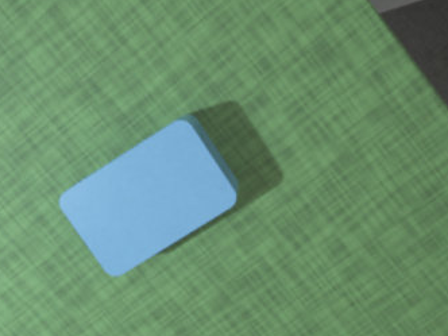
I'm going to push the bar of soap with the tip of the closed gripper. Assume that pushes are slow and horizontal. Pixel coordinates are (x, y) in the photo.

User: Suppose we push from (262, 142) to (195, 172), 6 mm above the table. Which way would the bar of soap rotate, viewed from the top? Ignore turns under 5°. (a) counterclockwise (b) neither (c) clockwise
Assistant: b
